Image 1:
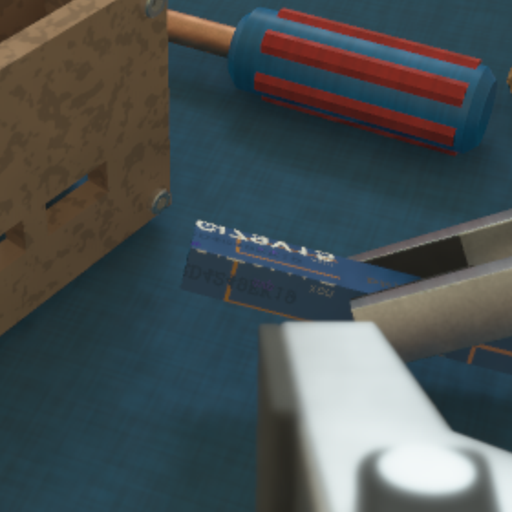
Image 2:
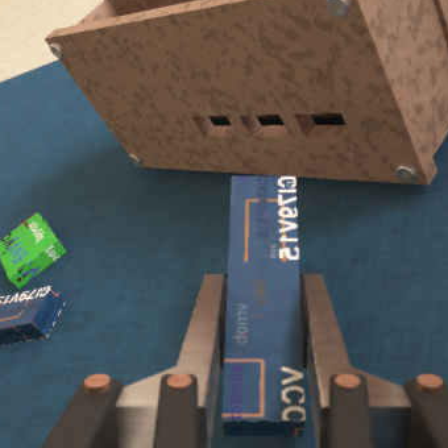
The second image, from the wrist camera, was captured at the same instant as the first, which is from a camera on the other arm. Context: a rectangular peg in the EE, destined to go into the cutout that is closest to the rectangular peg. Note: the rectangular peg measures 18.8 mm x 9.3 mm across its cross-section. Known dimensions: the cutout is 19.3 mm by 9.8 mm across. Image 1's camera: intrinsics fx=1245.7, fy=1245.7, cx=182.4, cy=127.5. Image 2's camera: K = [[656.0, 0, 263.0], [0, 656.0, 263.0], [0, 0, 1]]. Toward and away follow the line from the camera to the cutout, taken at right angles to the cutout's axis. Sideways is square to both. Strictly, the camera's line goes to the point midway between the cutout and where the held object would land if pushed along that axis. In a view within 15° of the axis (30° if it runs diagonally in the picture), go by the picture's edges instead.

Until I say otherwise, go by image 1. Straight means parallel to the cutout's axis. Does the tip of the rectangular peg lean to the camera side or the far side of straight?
It leans to the camera side, by 28°.
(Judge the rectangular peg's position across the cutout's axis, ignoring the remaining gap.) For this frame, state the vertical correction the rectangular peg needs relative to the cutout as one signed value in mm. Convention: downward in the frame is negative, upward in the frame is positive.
-2 mm
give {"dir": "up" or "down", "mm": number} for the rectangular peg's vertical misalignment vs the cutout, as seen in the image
{"dir": "up", "mm": 2}
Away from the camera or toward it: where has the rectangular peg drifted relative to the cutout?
Toward it
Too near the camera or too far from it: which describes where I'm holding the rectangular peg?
Too near the camera.
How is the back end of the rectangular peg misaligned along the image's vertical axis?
Tilted up
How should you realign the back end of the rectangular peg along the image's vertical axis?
Tilt it down
